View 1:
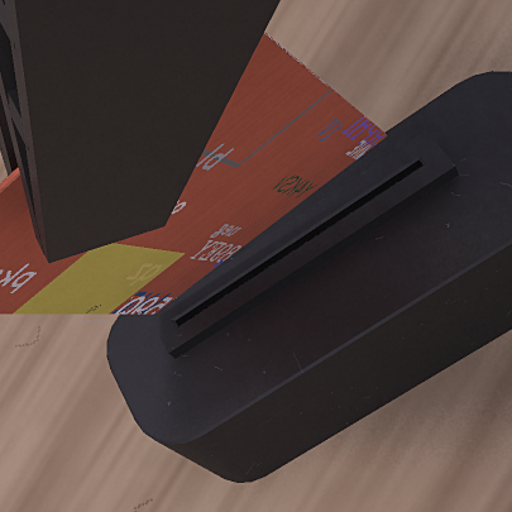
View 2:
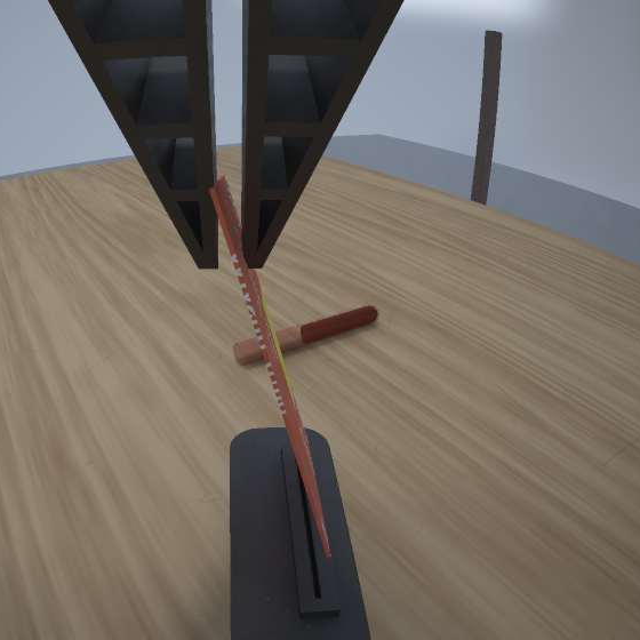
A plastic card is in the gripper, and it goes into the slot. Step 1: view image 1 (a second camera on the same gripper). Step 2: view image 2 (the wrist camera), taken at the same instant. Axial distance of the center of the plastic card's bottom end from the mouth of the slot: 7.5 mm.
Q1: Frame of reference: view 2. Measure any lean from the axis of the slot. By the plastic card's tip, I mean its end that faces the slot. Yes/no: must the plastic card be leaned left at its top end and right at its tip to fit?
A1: no

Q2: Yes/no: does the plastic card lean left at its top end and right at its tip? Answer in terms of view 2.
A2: yes

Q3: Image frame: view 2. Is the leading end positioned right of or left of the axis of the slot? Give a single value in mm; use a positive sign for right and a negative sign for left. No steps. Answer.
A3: 1.6

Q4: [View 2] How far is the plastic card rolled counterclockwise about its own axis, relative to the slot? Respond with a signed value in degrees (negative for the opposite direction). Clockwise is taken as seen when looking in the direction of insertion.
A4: 0

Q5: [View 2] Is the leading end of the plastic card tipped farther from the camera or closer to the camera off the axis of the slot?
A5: closer

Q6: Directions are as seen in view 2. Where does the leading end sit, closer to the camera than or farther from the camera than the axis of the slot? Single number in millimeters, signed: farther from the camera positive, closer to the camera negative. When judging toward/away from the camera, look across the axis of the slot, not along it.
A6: 3.2
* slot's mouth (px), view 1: x=293, y=244
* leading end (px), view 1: x=263, y=228
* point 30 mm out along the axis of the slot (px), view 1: x=240, y=173
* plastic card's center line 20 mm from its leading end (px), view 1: x=227, y=219
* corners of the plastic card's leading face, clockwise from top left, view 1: x=158, y=306, x=377, y=137, x=380, y=141, x=161, y=309
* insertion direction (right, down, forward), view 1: [0.47, 0.32, 0.82]
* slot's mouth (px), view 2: x=307, y=516
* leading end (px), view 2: x=316, y=491
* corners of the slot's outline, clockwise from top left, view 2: x=295, y=454, x=299, y=454, x=321, y=593, x=315, y=594
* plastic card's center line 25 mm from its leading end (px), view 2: x=293, y=416
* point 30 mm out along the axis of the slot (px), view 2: x=317, y=436
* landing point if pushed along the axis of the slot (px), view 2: x=314, y=508
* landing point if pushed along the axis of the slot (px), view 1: x=275, y=244

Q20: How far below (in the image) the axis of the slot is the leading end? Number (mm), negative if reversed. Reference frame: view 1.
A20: -0.9

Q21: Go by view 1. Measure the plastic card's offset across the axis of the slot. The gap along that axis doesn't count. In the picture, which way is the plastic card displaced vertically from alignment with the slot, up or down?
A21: Up
